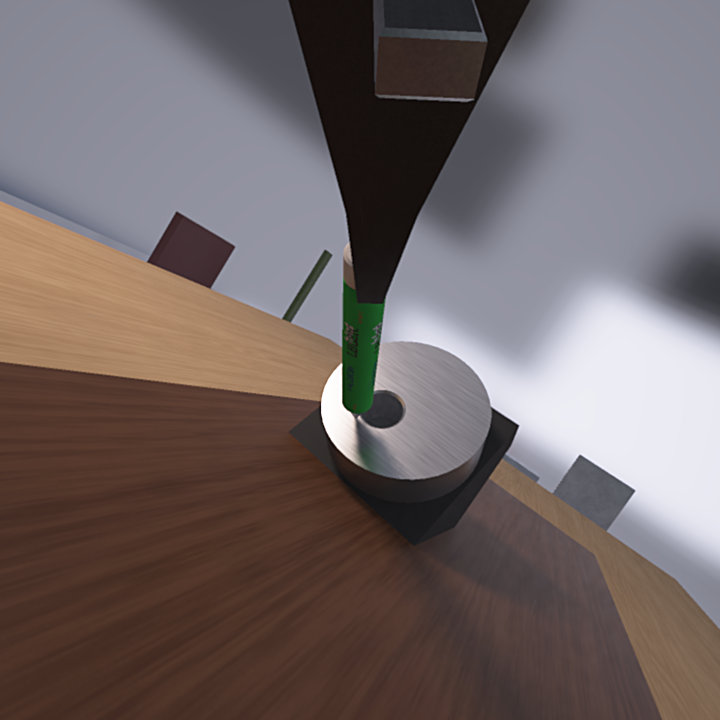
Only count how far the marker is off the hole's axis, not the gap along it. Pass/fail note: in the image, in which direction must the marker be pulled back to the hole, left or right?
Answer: Right

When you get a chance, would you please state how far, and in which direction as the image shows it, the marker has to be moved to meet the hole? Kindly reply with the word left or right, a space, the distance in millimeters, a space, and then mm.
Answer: right 14 mm

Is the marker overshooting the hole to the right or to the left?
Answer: left

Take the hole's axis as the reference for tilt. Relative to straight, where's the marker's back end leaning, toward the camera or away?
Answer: It's leaning toward the camera.

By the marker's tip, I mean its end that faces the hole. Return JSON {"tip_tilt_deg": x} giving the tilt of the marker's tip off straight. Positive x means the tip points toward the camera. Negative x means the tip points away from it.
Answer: {"tip_tilt_deg": -7}

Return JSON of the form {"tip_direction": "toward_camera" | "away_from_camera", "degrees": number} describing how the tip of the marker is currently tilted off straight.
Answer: {"tip_direction": "away_from_camera", "degrees": 7}

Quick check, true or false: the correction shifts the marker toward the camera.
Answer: False

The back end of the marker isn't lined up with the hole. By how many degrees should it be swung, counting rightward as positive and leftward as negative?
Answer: -4°
